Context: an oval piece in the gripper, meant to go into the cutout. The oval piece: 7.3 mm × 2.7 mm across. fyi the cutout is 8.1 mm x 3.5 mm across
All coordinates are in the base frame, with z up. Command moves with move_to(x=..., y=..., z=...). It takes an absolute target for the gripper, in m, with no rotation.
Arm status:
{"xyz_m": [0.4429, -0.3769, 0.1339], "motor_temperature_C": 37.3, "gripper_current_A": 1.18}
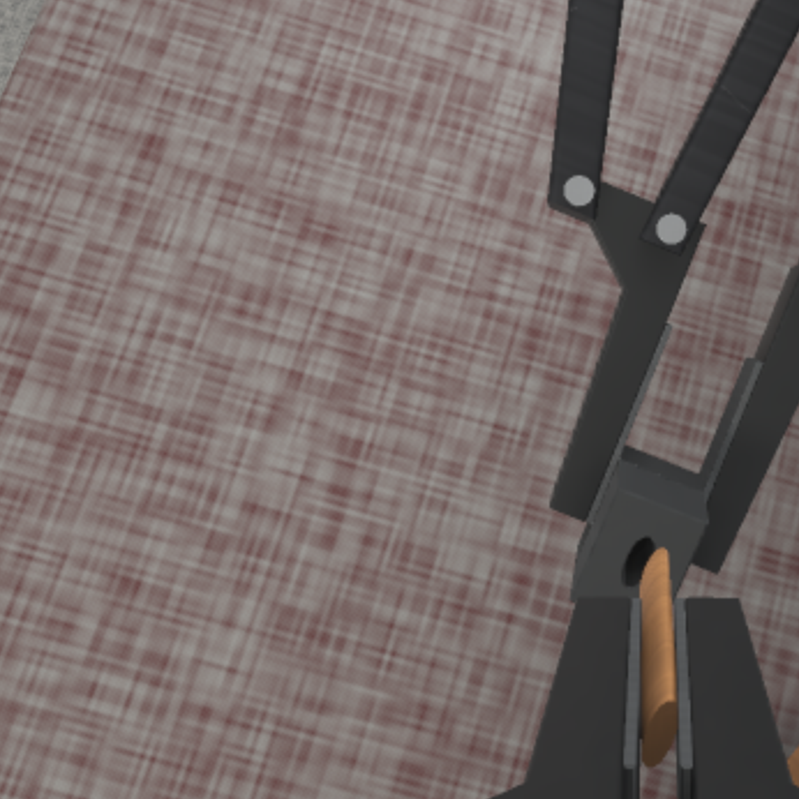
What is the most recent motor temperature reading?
37.3 C
